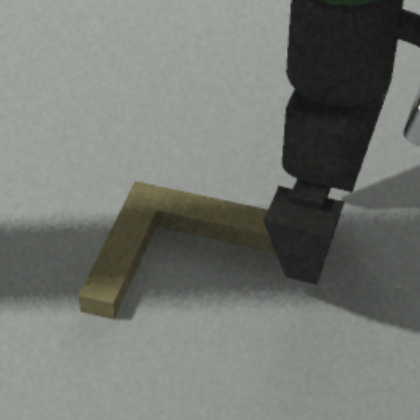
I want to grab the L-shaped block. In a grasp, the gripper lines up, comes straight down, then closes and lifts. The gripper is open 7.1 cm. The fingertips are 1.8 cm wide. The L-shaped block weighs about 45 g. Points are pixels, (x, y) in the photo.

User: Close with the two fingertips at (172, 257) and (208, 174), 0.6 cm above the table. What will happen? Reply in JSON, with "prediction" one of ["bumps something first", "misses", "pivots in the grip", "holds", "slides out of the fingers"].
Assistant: {"prediction": "holds"}
